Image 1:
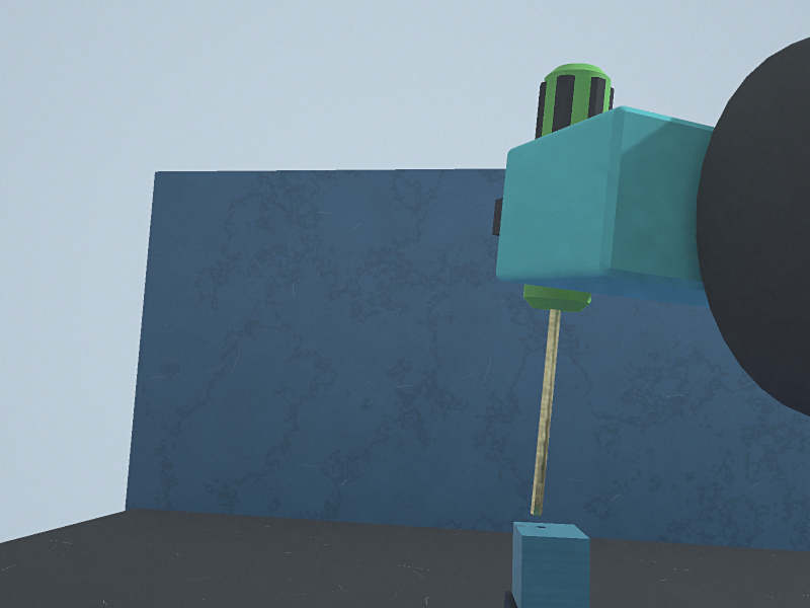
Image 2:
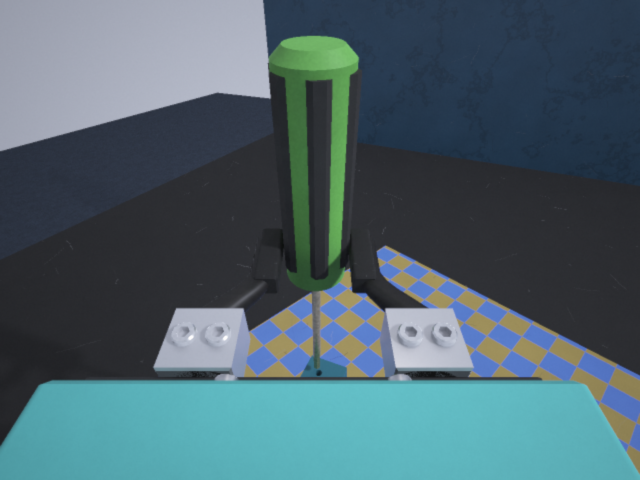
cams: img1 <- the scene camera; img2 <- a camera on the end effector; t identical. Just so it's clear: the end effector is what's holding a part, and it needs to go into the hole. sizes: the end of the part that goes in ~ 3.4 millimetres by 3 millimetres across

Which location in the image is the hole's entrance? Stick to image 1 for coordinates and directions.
(540, 526)
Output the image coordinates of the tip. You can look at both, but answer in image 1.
(536, 514)
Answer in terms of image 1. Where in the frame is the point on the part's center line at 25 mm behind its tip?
(543, 435)
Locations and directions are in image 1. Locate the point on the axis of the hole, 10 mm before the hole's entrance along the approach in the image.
(540, 494)
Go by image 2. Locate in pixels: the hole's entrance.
(318, 372)
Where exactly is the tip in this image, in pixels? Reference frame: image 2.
(316, 366)
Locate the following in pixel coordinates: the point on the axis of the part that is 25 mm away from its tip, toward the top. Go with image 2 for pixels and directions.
(316, 336)
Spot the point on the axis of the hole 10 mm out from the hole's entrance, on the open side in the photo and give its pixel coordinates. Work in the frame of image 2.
(318, 359)
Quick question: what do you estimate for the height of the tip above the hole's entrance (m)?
0.004
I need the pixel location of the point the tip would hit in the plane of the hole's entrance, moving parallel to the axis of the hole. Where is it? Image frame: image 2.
(317, 370)
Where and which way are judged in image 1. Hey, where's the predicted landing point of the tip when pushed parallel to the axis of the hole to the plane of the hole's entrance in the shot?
(535, 526)
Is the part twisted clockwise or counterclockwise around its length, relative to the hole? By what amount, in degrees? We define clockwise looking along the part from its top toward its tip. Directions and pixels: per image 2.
Can't tell exactly from this view: somewhere between 7° clockwise and 31° counterclockwise. A closer look or another angle would help.
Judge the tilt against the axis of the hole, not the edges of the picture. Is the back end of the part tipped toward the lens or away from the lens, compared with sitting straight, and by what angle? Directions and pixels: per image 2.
Toward the lens, 7°
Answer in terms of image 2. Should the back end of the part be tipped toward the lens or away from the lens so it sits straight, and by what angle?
Away from the lens, 7°
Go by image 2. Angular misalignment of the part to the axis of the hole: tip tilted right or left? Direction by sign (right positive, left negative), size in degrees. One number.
-1
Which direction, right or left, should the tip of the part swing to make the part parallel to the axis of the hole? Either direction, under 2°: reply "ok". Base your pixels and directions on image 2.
ok
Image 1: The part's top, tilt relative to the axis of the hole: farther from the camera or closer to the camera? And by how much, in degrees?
6° closer
